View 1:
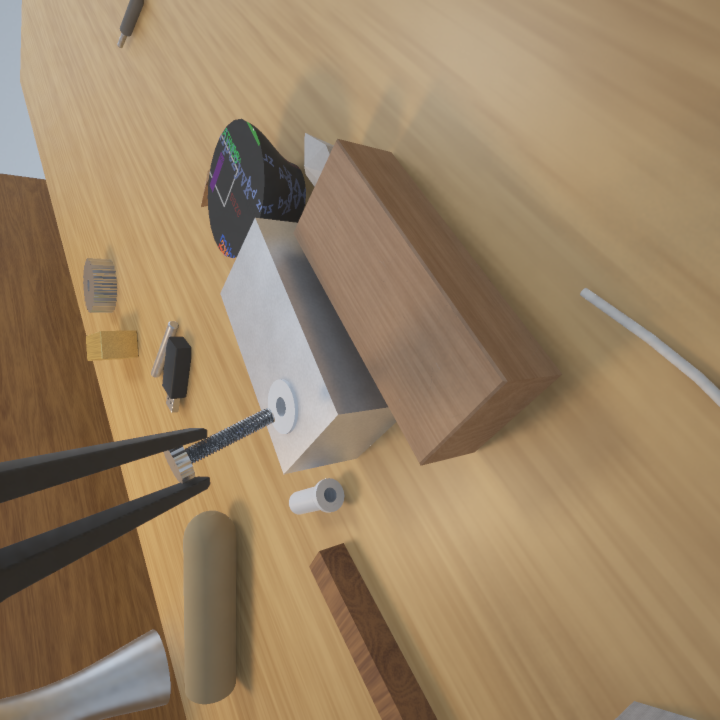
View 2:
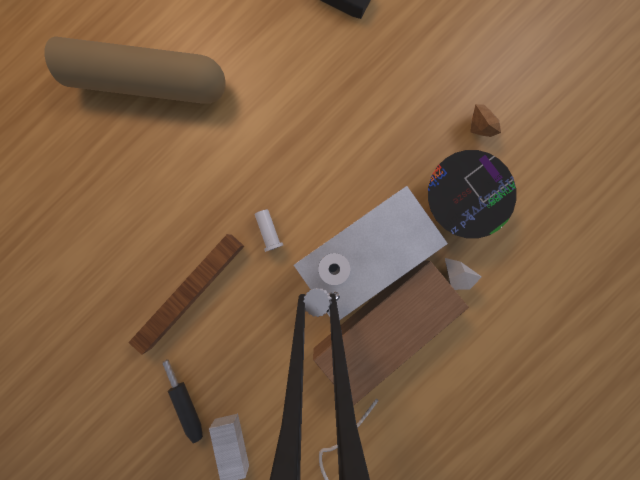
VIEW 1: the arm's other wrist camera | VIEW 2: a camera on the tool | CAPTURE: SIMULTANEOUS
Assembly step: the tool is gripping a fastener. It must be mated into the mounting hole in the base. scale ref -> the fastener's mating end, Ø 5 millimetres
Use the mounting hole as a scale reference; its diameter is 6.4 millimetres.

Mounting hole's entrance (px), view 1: [280, 406]
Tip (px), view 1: [270, 414]
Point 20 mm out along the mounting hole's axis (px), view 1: [222, 414]
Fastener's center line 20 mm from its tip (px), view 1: [207, 446]
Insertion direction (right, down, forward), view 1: [0.79, -0.06, 0.61]
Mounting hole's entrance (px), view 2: [334, 269]
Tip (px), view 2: [335, 296]
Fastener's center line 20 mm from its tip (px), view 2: [323, 300]
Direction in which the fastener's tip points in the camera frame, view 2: [0.32, 0.08, 0.94]
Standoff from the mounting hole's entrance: 10.7 mm
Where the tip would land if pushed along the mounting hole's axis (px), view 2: [334, 293]
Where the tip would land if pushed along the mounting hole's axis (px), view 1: [302, 410]

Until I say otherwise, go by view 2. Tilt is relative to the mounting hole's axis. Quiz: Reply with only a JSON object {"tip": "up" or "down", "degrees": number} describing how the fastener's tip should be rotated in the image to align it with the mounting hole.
{"tip": "up", "degrees": 3.7}

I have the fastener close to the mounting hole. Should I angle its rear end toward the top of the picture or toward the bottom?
Bottom

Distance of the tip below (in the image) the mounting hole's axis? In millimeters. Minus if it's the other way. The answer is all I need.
13.3

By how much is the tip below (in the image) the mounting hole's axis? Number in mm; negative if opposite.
13.3

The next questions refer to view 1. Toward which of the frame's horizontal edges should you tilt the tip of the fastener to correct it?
Toward the bottom edge
